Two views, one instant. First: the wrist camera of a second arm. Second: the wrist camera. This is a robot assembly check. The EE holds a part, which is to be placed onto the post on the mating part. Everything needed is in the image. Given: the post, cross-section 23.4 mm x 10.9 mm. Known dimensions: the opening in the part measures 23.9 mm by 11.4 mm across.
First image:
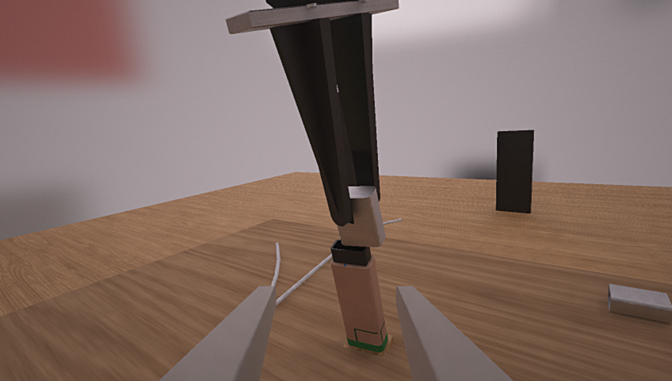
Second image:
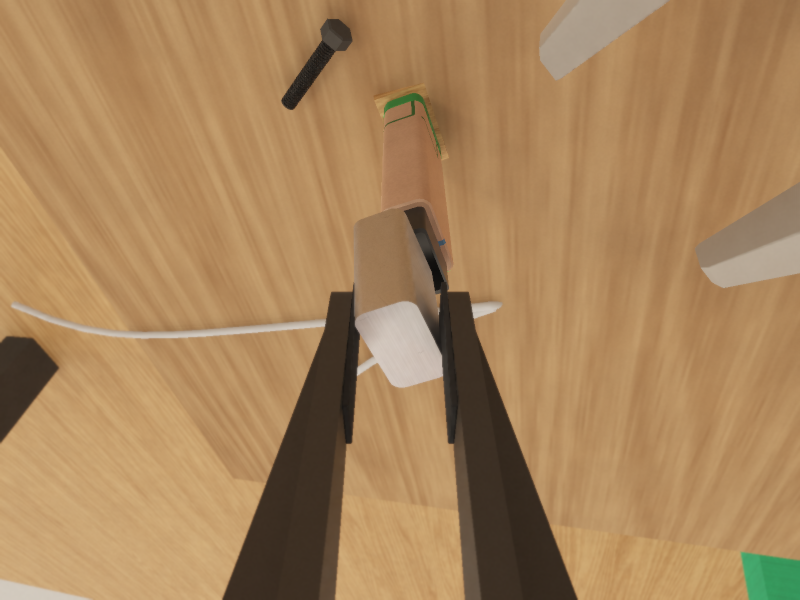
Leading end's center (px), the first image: [363, 239]
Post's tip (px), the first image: [349, 245]
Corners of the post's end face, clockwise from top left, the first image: [336, 239], [370, 242], [364, 252], [329, 248]
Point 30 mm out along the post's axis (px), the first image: [341, 203]
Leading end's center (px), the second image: [394, 252]
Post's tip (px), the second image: [419, 265]
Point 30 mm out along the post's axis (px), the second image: [422, 344]
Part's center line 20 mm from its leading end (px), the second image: [399, 304]
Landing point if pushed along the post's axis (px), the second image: [394, 246]
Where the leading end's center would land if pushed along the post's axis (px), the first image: [364, 243]
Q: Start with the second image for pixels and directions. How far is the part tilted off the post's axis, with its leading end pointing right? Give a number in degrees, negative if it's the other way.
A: -3.6
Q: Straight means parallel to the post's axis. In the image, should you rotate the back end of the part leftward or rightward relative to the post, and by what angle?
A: Leftward, 3.6°
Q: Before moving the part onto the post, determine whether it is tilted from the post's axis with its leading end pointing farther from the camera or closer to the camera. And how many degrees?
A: 1.3° closer
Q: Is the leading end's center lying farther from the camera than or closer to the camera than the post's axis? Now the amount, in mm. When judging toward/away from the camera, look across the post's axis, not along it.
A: 6 mm closer
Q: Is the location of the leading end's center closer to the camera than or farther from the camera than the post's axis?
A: Closer
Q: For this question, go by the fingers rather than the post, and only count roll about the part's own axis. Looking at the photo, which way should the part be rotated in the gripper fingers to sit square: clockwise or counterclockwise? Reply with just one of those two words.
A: clockwise
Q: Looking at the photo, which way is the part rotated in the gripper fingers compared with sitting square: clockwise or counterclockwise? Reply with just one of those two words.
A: counterclockwise
